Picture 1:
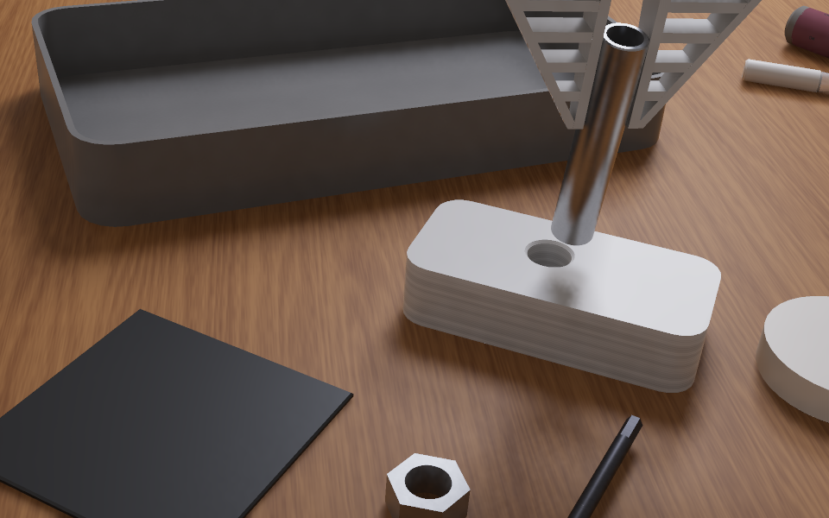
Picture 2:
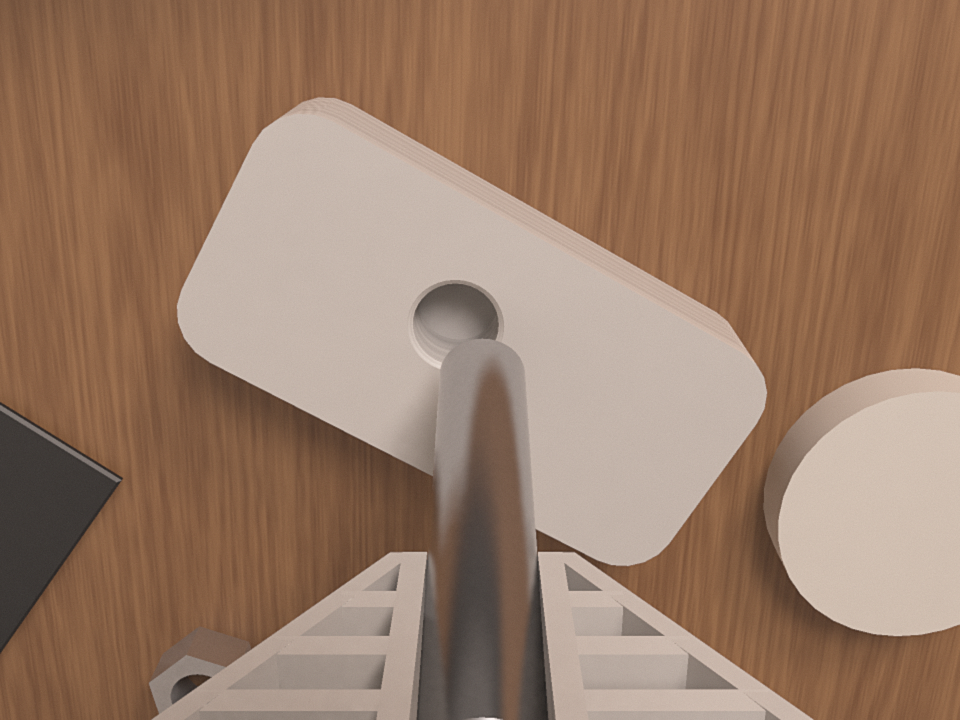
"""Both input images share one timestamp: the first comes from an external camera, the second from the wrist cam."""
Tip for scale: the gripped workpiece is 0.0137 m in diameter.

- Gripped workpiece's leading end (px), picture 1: (572, 230)
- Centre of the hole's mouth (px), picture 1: (549, 253)
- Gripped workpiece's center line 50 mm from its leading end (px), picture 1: (606, 103)
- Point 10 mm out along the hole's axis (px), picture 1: (553, 227)
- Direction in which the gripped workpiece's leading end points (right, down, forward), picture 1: [-0.10, 0.72, 0.69]
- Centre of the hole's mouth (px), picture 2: (455, 326)
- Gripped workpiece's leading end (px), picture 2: (482, 375)
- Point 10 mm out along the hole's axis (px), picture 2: (453, 347)
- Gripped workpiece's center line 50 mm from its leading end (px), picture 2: (482, 601)
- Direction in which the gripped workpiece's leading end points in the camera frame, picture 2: [0.00, -0.51, 0.86]
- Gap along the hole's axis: 1.13 cm
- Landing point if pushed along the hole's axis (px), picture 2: (483, 351)
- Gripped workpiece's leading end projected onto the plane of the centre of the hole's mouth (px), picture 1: (567, 260)

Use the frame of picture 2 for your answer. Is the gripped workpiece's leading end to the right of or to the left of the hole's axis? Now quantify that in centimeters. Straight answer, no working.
Right, 0.49 cm

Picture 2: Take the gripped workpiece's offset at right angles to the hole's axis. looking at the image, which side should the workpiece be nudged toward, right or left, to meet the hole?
left

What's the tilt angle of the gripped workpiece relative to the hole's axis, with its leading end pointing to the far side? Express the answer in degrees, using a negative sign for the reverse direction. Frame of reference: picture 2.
-10

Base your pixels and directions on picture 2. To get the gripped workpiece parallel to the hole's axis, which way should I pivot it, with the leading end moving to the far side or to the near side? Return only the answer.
Far side

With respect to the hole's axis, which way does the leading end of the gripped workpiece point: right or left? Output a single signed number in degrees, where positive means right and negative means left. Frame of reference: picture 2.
-1

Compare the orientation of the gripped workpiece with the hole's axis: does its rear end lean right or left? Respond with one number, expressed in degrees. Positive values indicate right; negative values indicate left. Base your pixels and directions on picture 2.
1

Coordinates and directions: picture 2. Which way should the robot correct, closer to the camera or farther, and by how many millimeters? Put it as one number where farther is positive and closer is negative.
-4.1 mm

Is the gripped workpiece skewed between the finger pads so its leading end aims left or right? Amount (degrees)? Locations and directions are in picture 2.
0 degrees

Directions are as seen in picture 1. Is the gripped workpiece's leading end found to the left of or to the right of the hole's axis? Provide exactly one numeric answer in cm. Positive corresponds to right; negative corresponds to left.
0.59

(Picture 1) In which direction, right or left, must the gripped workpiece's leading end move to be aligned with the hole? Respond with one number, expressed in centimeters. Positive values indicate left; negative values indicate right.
0.59

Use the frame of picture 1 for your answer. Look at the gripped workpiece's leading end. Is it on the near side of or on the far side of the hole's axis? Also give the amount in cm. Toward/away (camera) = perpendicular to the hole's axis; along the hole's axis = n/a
Near side, 0.25 cm

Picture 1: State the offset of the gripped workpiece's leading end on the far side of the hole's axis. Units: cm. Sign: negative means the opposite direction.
-0.25
